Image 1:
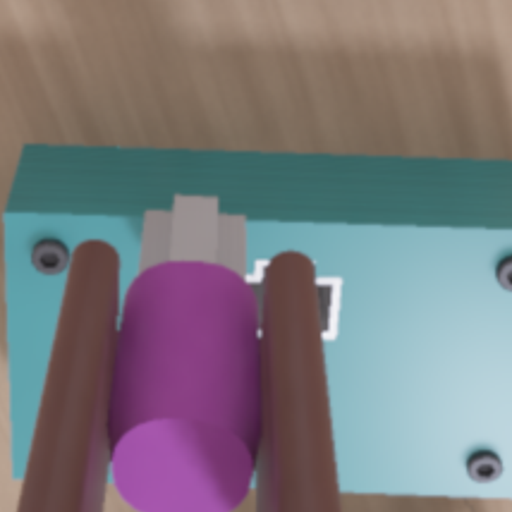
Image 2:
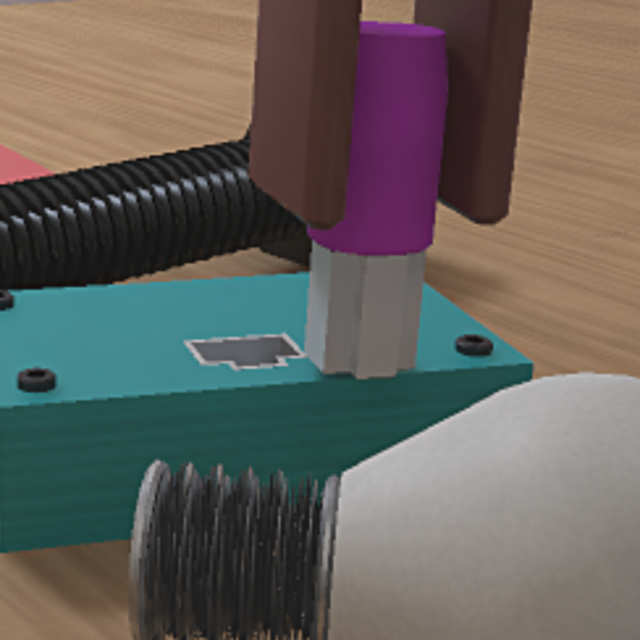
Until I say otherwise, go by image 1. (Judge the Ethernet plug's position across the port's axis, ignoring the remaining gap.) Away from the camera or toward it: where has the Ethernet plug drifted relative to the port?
Toward it

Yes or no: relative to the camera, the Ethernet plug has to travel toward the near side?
No

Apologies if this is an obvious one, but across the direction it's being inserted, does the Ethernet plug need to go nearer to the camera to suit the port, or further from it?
further

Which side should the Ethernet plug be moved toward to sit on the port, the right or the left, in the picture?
right
